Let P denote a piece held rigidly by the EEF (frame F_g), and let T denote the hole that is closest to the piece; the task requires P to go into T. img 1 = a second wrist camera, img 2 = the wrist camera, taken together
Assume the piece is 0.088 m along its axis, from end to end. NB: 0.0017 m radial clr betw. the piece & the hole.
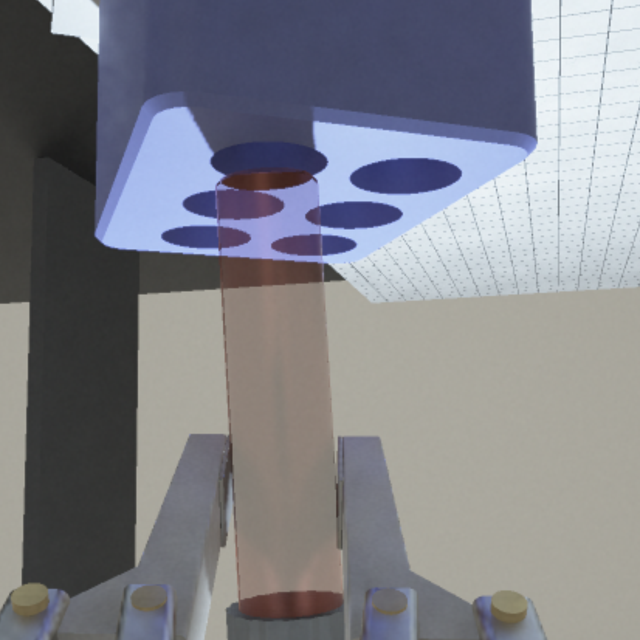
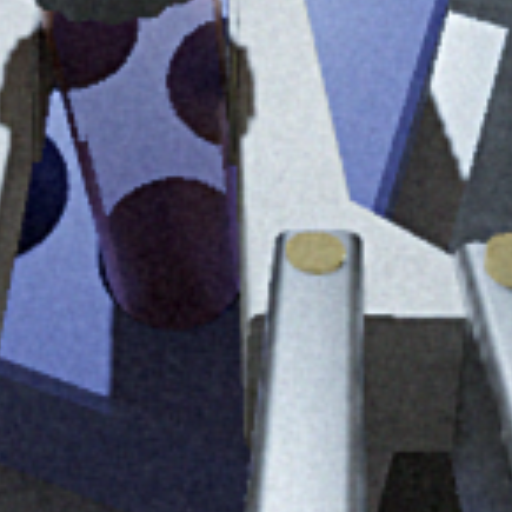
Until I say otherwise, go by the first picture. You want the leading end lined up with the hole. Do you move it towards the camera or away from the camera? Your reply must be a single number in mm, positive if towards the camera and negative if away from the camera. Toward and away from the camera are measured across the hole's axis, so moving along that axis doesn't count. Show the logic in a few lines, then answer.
The first picture: leading end at [266, 179], hole at [269, 163]
The second picture: leading end at [176, 266], hole at [175, 251]
Let g be the gap along the axis, d the offset away from the first picture's camera, and s the offset to the right in the first picture
s ≈ -0.5 mm
In the first picture it looks 2.9 mm out along the axis: 0.94 g + 0.34 d = 2.9
In the second picture it looks -1.9 mm out along the axis: 0.35 g + 0.93 d + 0.14 s = -1.9
Solving: g = 4.4 mm, d = -3.6 mm
=> -3.6

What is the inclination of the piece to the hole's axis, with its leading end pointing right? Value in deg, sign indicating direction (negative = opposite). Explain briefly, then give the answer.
Leading end at [266, 179]
50 mm back along its center line: [282, 459]
If it were straight, that would be at [267, 460]
The difference has a component of 15.1 px right
At about 5.74 px/mm, that's 15.1 / 5.74 = 2.6 mm
Its rear end leans asin(2.6 / 50) = 3° that way, so its leading end points left
=> -3

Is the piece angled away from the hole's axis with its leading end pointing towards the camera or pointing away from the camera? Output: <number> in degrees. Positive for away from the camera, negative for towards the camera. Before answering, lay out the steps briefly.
If it were straight, the piece would be seen about 71° from end-on
It's seen about 76° from end-on
Its rear end leans 76 - 71 = 5° away from the camera, so its leading end points towards the camera
=> -5
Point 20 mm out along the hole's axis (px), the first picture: [269, 269]
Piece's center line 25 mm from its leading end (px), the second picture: [161, 176]
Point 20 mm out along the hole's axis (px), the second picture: [171, 194]
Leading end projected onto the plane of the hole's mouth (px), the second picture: [177, 277]
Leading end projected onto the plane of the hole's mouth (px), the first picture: [266, 156]
